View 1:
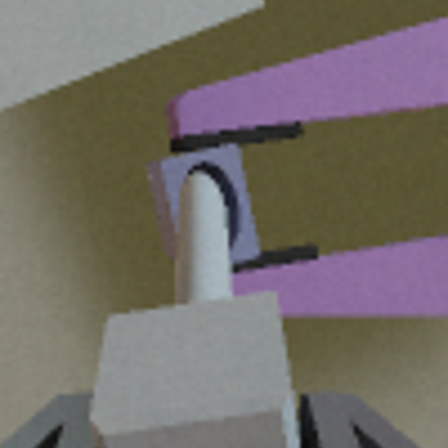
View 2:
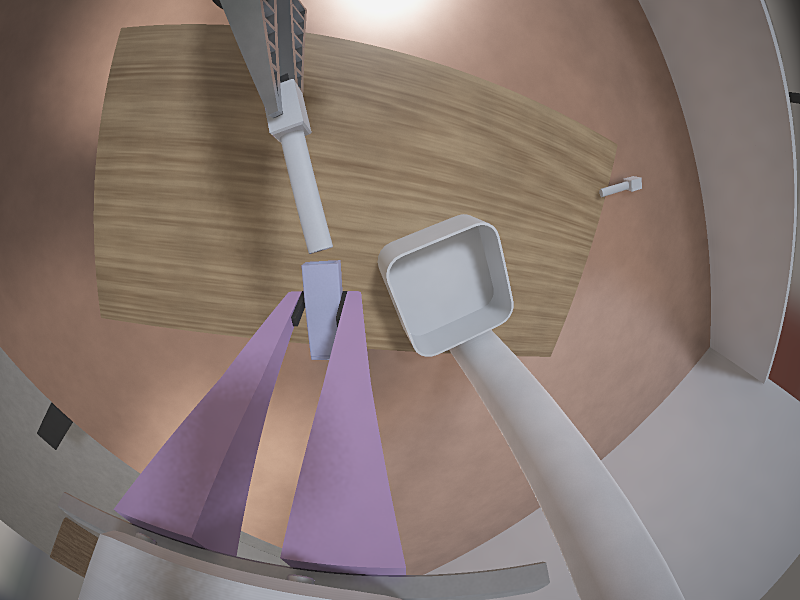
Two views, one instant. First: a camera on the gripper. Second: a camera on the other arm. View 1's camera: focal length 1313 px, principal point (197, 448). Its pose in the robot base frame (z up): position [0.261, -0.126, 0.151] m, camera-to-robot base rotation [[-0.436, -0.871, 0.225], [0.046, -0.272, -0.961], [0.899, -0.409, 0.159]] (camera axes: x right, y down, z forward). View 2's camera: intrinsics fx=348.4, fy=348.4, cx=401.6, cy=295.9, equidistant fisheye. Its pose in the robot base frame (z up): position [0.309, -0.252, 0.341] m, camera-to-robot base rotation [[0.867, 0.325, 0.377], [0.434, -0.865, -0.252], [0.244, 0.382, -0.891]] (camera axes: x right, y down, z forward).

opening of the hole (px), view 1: (210, 208)
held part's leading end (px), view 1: (202, 213)
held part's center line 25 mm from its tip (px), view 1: (203, 272)
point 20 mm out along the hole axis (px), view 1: (226, 212)
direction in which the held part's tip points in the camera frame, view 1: [0.00, -0.44, 0.90]
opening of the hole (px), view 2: (321, 262)
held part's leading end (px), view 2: (321, 250)
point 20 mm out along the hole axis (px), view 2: (318, 216)
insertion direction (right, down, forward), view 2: [0.03, 0.97, 0.24]
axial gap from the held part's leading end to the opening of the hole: 5.2 mm
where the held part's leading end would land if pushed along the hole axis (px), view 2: (321, 262)
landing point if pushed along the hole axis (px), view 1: (199, 212)

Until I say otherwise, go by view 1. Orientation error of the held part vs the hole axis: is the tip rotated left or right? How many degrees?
5° right

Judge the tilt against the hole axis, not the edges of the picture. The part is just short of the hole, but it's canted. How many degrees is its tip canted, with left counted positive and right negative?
-5°

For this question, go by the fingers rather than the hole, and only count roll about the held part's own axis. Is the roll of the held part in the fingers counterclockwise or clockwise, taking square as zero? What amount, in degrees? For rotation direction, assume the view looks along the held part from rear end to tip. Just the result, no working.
9° counterclockwise

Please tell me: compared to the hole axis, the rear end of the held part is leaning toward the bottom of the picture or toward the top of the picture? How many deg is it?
15° down

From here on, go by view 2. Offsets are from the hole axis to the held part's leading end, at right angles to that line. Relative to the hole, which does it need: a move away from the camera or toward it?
toward

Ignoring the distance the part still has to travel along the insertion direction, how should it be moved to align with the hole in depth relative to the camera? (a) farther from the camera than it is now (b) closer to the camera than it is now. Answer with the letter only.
b

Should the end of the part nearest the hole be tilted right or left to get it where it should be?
left

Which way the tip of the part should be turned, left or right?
It should be turned to the left.
